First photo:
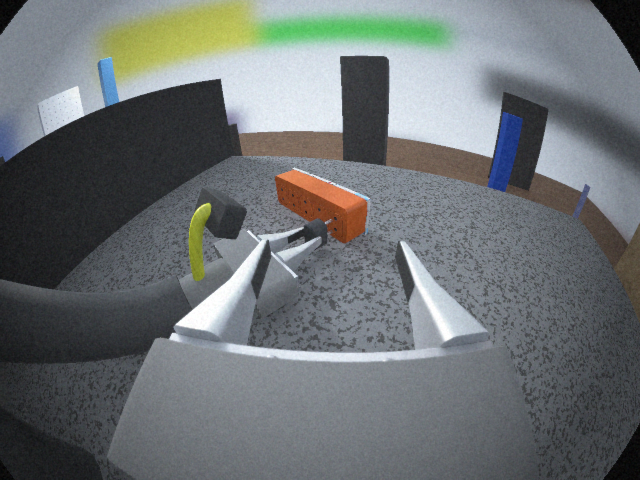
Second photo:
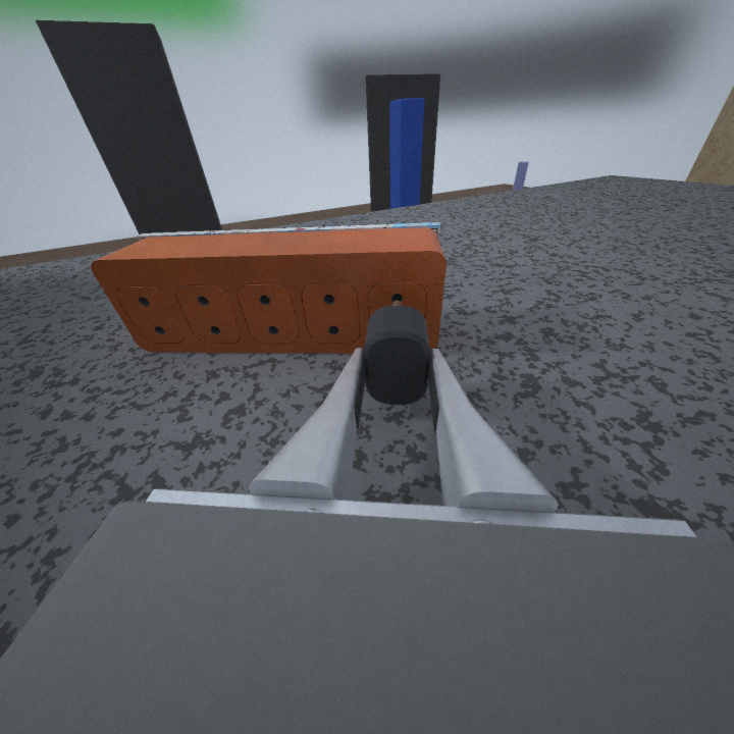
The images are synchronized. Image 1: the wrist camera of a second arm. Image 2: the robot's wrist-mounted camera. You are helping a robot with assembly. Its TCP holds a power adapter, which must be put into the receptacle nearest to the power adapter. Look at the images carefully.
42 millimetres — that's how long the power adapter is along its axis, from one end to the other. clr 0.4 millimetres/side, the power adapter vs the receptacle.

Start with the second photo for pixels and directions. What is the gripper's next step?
It's lined up and straight, so slide it straight in.
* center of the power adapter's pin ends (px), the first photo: (332, 225)
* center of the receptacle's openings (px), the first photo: (335, 224)
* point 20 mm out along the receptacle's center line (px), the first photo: (325, 229)
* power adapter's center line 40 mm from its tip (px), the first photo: (310, 237)
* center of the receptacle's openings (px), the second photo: (396, 315)
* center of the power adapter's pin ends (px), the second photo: (396, 320)
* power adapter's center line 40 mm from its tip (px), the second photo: (396, 370)
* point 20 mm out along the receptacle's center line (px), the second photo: (396, 335)
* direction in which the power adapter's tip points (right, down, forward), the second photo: [0.09, -0.60, 0.79]
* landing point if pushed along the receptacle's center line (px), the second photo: (396, 314)
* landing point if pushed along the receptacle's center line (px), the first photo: (335, 224)
